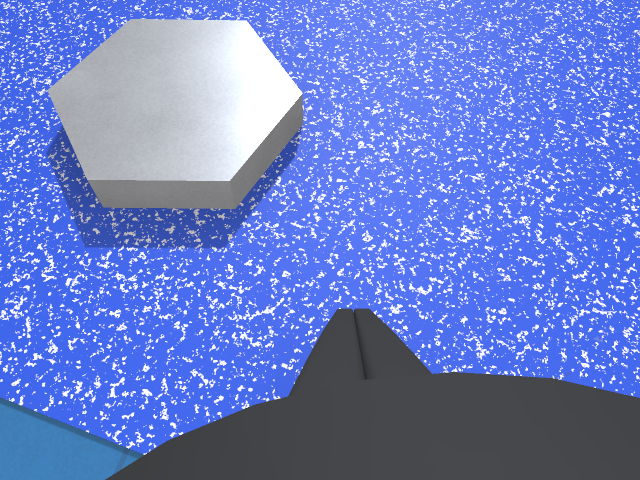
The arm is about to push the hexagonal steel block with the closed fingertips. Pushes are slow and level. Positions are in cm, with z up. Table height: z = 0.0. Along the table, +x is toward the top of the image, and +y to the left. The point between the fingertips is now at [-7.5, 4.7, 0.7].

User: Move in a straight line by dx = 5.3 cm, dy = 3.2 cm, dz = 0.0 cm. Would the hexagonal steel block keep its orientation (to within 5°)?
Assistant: Yes.

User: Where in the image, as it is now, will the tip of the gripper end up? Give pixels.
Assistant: [232, 150]
